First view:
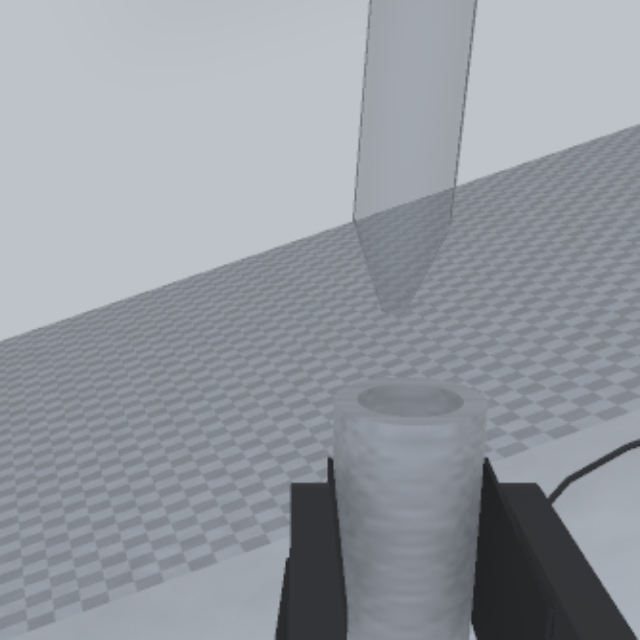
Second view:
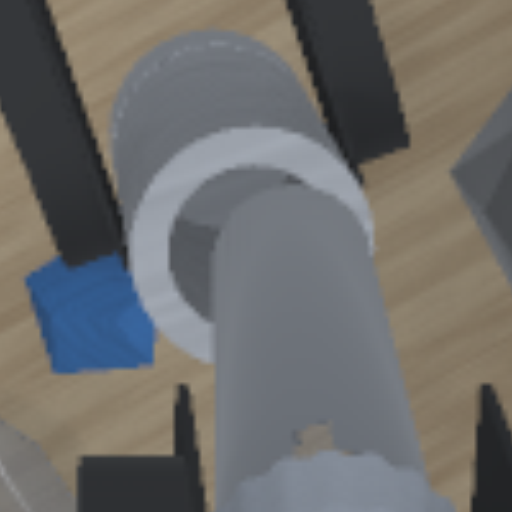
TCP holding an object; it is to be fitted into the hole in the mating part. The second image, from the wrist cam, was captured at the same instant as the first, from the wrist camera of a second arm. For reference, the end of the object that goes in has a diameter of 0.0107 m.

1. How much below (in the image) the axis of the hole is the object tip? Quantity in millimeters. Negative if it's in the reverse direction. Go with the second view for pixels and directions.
-3.2

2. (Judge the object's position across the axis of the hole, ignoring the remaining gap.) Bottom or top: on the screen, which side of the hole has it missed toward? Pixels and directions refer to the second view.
top

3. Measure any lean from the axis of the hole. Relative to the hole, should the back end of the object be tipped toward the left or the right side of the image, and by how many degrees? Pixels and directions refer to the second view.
Toward the right side, 3 degrees
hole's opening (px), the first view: (410, 399)
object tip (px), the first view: (393, 311)
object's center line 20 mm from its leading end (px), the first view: (411, 121)
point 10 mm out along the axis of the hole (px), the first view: (414, 315)
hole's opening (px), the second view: (252, 249)
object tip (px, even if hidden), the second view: (288, 236)
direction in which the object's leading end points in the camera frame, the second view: [0.06, -0.35, 0.93]
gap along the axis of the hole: 11.0 mm
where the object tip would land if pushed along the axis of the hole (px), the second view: (276, 207)
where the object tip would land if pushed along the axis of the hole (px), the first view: (389, 406)
